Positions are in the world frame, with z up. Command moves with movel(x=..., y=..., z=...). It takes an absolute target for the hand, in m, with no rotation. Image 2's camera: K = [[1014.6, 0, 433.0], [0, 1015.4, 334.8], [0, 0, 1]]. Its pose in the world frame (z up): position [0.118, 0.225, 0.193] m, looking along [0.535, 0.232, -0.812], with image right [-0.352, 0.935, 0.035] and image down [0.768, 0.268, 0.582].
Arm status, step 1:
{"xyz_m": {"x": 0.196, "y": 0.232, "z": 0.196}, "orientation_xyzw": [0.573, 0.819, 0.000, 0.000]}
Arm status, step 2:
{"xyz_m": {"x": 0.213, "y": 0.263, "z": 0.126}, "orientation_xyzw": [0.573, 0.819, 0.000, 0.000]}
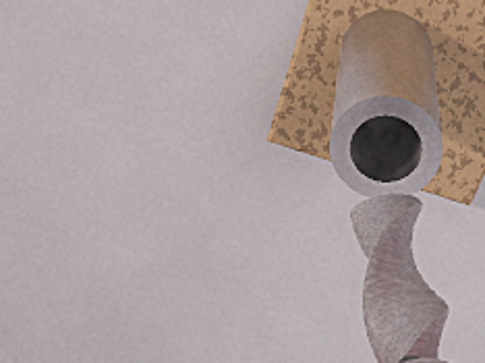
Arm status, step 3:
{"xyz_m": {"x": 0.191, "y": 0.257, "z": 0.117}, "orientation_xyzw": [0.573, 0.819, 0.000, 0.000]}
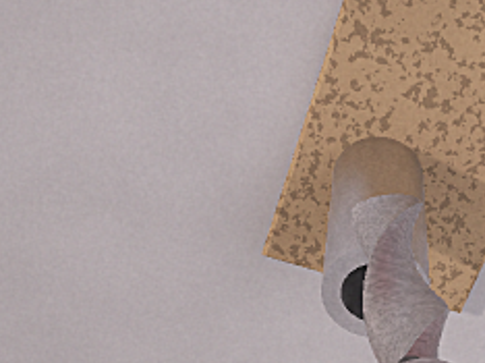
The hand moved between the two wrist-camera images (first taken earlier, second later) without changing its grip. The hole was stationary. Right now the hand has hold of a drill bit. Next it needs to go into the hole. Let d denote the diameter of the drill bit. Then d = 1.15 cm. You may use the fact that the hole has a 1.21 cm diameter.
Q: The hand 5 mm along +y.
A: movel(x=0.191, y=0.262, z=0.117)
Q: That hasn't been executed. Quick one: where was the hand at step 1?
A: {"x": 0.196, "y": 0.232, "z": 0.196}
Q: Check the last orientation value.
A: [0.573, 0.819, 0.000, 0.000]
